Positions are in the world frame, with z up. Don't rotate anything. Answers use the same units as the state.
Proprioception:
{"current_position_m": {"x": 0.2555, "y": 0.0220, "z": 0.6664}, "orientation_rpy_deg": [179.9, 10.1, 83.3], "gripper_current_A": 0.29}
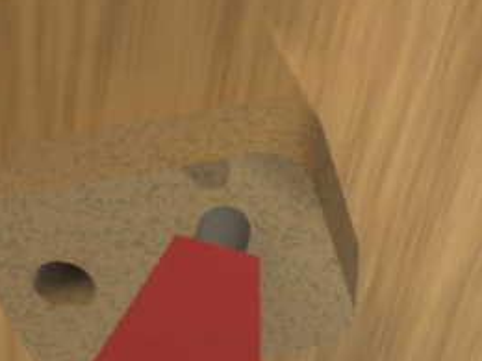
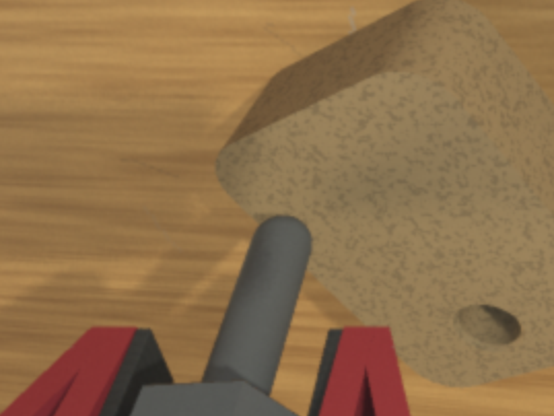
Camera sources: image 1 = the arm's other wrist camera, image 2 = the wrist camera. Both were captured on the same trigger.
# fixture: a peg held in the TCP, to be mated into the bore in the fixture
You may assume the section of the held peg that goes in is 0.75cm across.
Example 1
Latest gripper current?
0.29 A
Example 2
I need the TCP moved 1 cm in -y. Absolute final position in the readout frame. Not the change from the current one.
{"x": 0.2555, "y": 0.0120, "z": 0.6664}
